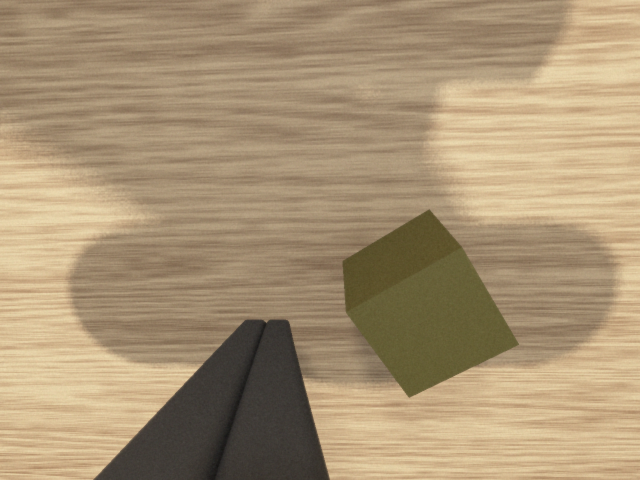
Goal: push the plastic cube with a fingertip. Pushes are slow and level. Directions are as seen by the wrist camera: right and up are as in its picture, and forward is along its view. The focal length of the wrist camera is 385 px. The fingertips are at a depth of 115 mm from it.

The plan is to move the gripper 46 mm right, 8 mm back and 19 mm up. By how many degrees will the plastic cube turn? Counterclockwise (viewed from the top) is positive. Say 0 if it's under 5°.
-42

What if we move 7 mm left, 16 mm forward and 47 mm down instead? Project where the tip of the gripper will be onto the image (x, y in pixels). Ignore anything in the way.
[254, 461]

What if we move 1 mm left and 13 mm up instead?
[263, 290]

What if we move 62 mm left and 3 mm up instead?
[60, 322]
